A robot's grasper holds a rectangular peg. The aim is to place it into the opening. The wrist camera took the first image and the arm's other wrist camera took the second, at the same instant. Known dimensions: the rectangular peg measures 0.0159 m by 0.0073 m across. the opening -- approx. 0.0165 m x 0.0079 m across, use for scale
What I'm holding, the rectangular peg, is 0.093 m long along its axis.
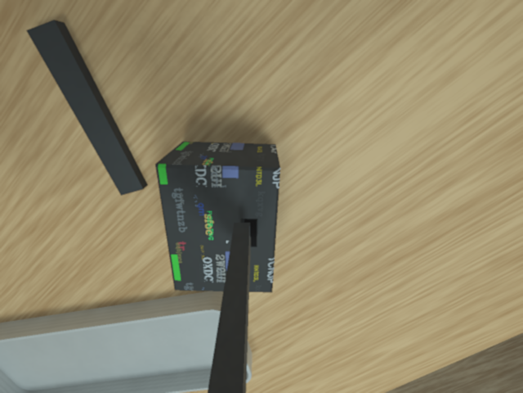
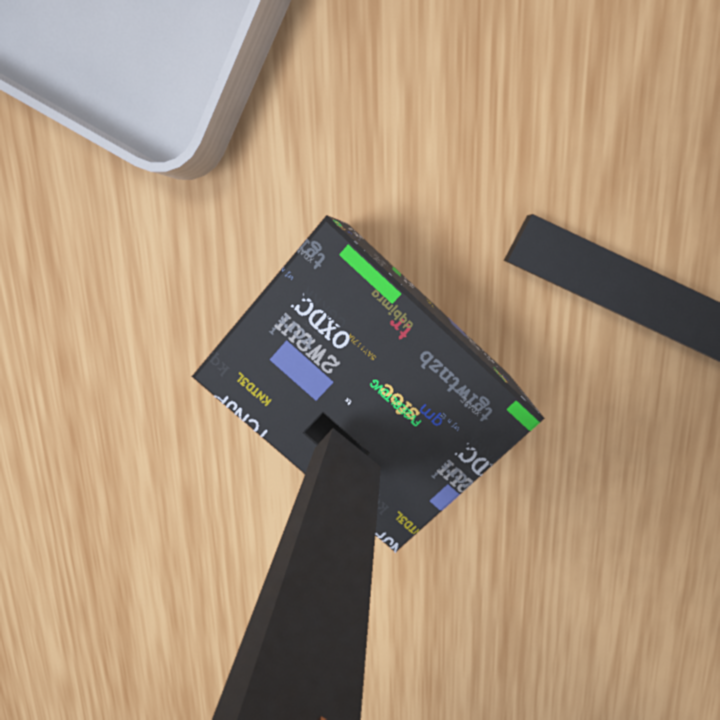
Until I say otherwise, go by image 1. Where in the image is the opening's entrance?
(249, 233)
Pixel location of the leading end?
(242, 237)
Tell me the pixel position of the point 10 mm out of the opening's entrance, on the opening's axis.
(248, 245)
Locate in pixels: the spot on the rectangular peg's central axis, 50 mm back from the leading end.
(234, 330)
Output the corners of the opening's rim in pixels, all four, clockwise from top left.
(241, 219), (257, 219), (256, 246), (241, 246)
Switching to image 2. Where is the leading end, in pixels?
(347, 457)
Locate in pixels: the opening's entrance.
(336, 442)
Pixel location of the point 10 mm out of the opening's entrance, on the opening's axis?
(330, 458)
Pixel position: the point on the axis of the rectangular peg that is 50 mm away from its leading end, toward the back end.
(314, 607)
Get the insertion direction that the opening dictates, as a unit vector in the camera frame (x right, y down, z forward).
[0.09, -0.23, 0.97]
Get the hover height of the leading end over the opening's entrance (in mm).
9 mm
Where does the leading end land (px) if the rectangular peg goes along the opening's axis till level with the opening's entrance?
(351, 443)
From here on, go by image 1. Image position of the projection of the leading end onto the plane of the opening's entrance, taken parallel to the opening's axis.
(243, 227)
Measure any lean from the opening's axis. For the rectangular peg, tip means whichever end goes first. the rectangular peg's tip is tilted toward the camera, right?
no
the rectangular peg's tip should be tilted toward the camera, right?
yes
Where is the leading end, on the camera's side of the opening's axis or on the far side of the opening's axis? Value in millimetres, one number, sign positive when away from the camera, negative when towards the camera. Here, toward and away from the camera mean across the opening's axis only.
-3
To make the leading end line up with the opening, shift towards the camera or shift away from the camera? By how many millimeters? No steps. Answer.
Away, 3 mm
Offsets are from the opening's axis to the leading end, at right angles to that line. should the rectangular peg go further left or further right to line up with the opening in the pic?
further right
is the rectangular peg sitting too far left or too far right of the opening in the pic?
too far left
